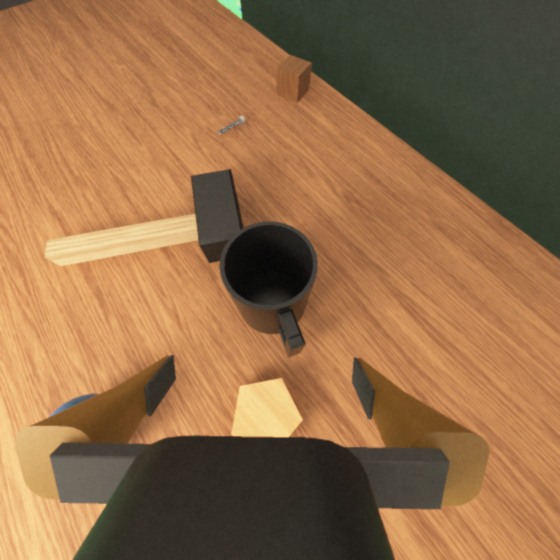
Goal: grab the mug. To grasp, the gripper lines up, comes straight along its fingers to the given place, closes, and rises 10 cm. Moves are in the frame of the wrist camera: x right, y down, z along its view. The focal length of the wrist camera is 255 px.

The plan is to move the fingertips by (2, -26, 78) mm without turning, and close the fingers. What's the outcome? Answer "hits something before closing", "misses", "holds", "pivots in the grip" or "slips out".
holds
